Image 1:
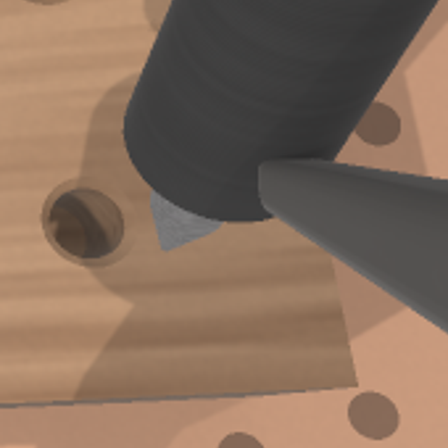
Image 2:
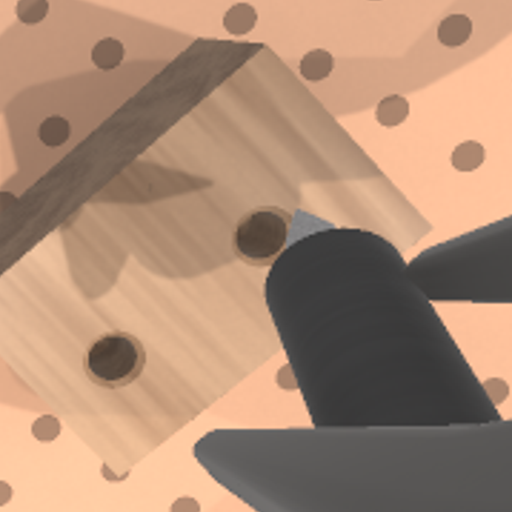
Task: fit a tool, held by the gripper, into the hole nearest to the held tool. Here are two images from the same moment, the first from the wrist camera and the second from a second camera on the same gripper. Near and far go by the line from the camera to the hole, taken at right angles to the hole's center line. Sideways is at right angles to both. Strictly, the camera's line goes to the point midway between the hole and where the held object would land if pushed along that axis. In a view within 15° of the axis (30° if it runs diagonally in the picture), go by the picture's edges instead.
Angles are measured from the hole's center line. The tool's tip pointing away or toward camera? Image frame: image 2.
away

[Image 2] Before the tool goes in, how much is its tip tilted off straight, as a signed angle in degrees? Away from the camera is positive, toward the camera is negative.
+4°

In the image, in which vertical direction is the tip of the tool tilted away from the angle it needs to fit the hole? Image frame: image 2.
Up

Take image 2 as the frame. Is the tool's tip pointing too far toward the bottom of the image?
No

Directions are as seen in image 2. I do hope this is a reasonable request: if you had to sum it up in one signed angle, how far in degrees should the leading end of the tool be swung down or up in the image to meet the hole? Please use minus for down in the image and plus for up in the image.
-17°

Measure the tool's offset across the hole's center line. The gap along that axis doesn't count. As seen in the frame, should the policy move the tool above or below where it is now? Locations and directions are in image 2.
Below

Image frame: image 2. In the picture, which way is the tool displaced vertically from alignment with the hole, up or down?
Up

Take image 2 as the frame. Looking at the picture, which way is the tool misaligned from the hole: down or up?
Up
